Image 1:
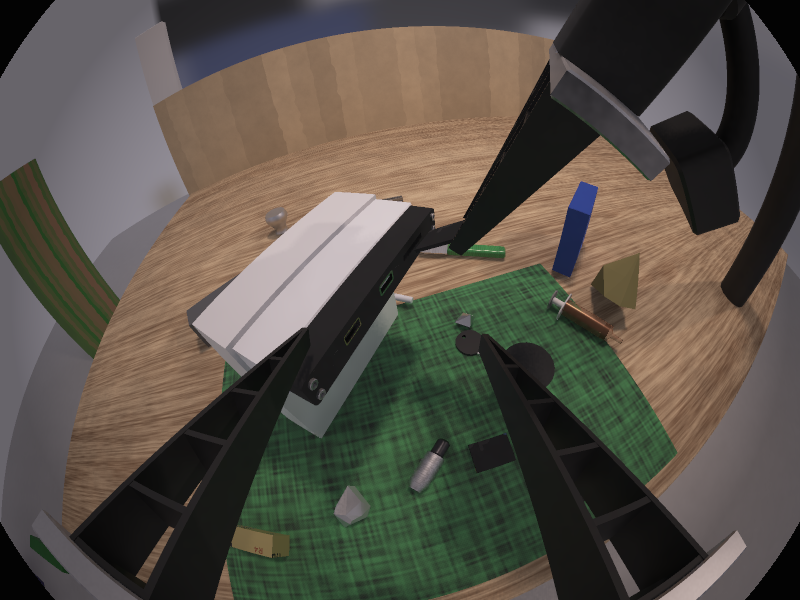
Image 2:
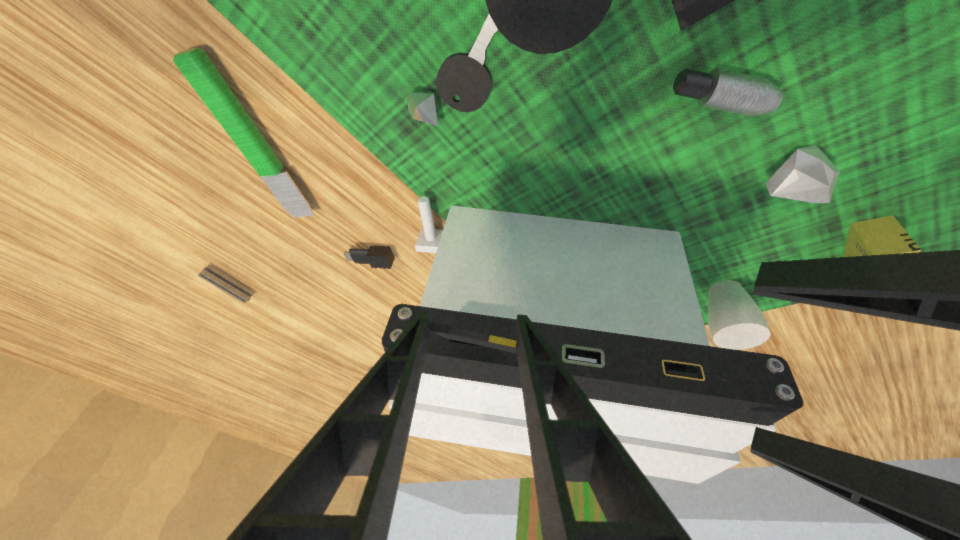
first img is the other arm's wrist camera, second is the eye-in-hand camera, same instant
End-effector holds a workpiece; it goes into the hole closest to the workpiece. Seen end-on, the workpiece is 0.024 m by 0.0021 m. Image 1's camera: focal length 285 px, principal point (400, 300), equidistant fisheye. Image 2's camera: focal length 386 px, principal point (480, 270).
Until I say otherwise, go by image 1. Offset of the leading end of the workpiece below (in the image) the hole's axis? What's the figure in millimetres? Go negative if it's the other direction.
-4
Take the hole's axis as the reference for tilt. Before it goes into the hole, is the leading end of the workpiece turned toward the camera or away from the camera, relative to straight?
away
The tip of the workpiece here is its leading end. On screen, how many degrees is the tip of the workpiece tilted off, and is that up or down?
23°, down
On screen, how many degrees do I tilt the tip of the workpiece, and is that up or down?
23°, up
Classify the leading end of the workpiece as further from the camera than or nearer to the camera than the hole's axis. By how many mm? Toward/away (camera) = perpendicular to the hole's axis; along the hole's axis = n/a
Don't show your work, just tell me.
2 mm nearer
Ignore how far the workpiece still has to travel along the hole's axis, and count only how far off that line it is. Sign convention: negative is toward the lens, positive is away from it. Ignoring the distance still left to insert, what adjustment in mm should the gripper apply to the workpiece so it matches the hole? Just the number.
2
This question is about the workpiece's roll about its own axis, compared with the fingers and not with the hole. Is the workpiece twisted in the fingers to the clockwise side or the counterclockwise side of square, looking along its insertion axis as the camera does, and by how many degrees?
the clockwise side, 11 degrees
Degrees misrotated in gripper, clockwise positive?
+11°
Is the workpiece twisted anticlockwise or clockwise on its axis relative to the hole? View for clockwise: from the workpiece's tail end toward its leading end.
Clockwise
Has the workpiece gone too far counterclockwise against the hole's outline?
No
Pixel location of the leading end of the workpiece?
(423, 241)
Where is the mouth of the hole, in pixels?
(412, 246)
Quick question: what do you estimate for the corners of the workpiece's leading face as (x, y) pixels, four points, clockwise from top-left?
(429, 230), (431, 233), (416, 253), (414, 249)
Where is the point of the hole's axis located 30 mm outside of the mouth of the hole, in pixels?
(461, 256)
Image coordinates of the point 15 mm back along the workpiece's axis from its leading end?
(445, 234)
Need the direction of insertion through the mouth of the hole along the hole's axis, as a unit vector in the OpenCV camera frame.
[-0.89, -0.24, 0.38]
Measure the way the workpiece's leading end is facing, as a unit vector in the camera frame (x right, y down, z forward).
[-0.76, 0.13, 0.64]
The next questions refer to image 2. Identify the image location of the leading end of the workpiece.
(481, 342)
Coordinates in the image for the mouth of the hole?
(487, 341)
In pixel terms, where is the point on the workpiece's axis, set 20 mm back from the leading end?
(475, 337)
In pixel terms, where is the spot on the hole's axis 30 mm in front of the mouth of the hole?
(490, 290)
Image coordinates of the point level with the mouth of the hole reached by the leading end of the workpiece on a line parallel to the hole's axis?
(481, 352)
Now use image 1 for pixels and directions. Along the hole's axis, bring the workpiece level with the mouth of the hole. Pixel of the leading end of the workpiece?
(413, 239)
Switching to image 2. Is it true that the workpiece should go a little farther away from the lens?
Yes
